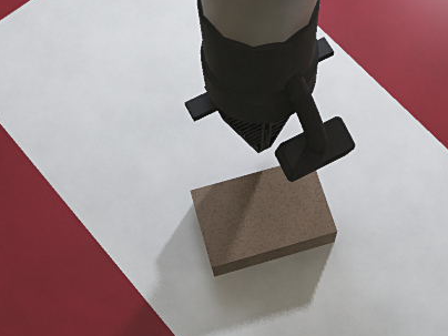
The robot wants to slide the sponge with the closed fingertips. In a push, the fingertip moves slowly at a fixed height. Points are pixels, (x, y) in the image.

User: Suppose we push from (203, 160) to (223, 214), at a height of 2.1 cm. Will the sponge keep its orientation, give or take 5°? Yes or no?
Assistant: No

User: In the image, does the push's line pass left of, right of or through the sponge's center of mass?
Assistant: Left of it

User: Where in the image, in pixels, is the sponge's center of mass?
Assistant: (263, 216)

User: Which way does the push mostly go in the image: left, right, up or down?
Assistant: down
